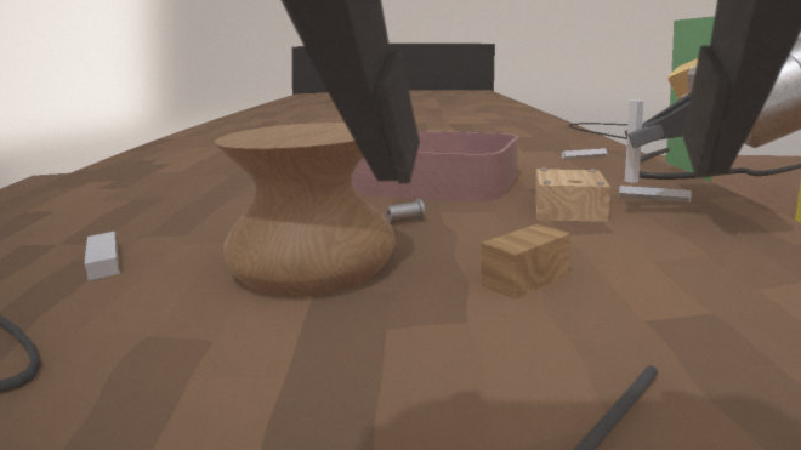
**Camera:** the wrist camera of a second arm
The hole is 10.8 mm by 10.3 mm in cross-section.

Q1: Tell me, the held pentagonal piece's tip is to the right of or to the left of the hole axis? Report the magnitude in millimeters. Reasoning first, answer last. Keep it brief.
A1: Leading end at (631, 182), hole at (575, 181)
Gap along the axis ≈ 0.2 mm
Pushed straight in, it lands at (631, 182)
Its miss has a component of 55.8 px to the right
Scale that way ≈ 1.54 px/mm
Offset = 55.8 / 1.54 = 36.2 mm
Answer: right, 36.2 mm
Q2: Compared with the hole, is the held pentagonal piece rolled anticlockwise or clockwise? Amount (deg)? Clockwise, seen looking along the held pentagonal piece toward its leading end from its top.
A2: Can't tell exactly from this view: probably between 8° clockwise and 32° anticlockwise. A closer look or another angle would help.
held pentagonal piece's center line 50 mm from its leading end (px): (635, 105)
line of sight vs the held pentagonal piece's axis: 78°
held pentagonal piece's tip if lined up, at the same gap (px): (575, 181)
